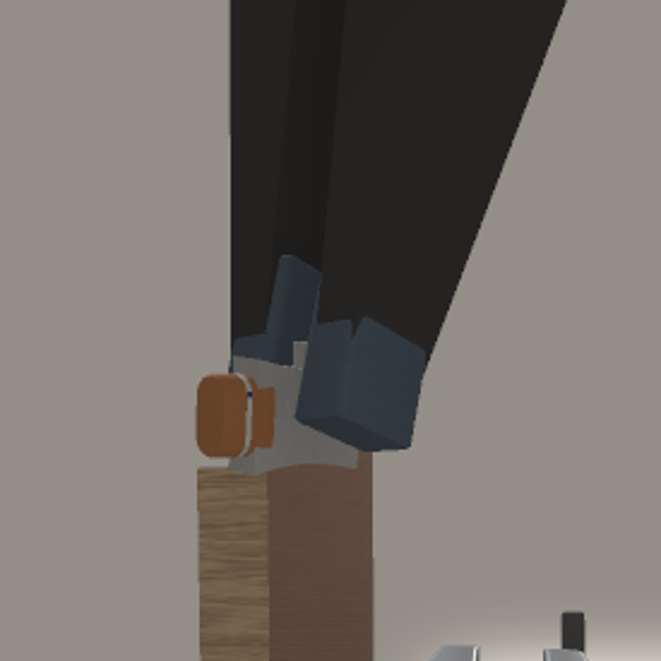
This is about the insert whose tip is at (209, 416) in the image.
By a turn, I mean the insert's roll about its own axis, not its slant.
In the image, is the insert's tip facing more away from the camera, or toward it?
Toward
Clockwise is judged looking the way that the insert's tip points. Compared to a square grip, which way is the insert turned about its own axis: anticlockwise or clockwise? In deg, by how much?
Anticlockwise, 11.0°
